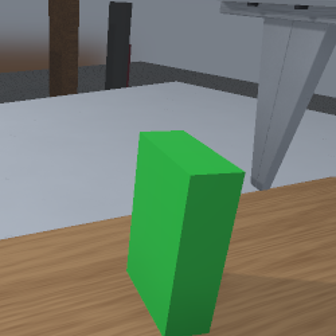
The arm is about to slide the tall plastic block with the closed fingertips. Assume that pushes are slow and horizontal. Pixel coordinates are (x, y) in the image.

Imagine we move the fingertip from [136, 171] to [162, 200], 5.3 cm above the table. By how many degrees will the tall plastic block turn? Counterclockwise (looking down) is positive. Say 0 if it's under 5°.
0
